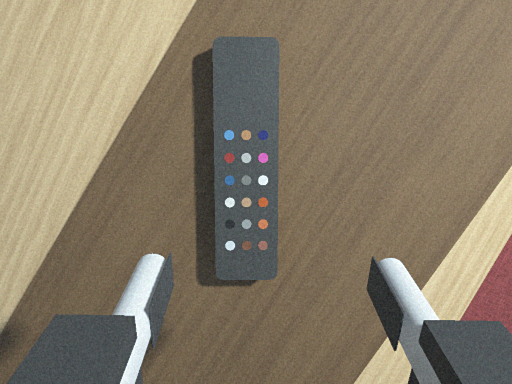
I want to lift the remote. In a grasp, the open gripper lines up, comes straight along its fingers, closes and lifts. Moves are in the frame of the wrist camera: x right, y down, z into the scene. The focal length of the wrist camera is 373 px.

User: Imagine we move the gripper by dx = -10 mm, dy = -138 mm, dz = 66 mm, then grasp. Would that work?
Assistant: No

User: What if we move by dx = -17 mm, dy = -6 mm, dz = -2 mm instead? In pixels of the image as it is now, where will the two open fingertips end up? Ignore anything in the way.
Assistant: (131, 257) and (330, 260)

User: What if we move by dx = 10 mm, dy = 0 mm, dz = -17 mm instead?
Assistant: (190, 279) and (410, 283)

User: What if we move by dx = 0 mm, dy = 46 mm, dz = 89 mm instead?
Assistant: (203, 311) and (327, 313)
